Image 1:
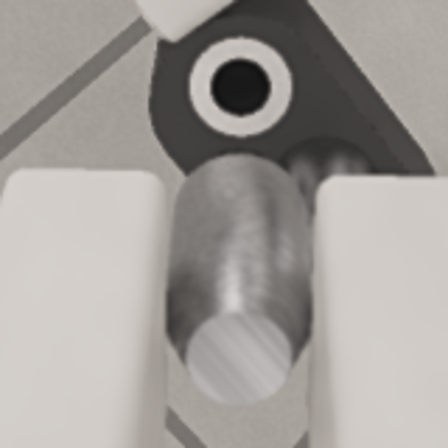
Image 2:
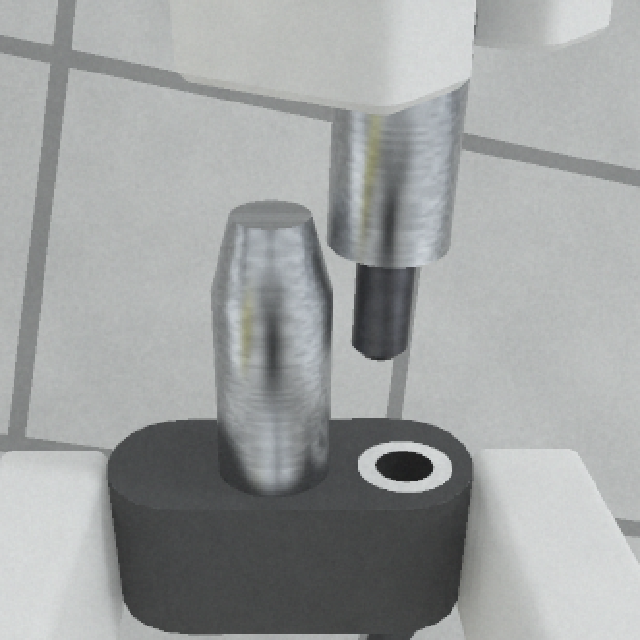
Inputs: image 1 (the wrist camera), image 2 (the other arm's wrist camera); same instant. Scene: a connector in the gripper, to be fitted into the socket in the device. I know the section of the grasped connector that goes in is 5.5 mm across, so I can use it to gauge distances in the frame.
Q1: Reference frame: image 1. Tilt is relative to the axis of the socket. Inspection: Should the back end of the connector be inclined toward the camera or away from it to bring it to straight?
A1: The back end should be inclined 2.1° away from the camera.

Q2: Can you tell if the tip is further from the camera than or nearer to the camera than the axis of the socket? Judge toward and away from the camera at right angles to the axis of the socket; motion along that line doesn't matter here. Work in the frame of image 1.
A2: Further

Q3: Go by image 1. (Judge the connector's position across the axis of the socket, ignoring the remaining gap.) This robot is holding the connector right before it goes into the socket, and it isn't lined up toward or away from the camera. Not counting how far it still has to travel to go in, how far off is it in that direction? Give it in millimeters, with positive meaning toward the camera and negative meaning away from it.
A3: -4 mm
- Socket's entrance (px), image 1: [240, 87]
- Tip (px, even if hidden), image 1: [239, 172]
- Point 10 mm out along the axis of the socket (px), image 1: [239, 125]
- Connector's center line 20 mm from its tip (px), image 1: [239, 260]
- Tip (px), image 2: [378, 350]
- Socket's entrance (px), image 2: [404, 466]
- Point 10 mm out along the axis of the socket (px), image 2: [410, 378]
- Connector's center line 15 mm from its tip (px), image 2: [391, 198]
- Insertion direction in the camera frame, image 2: [0.00, 0.79, 0.61]
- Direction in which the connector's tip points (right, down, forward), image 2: [-0.02, 0.77, 0.63]
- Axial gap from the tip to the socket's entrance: 12 mm
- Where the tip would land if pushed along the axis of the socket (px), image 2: [373, 454]
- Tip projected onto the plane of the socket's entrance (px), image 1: [240, 125]

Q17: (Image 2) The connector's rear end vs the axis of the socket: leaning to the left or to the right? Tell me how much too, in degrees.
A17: 1.5° right
